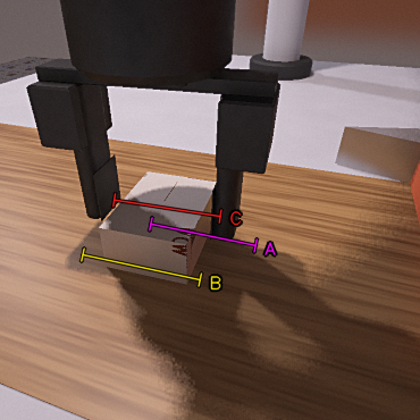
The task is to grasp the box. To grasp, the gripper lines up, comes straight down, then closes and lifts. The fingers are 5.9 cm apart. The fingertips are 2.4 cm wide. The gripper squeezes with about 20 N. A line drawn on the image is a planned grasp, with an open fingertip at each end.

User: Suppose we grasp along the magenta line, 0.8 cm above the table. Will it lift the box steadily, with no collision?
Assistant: No
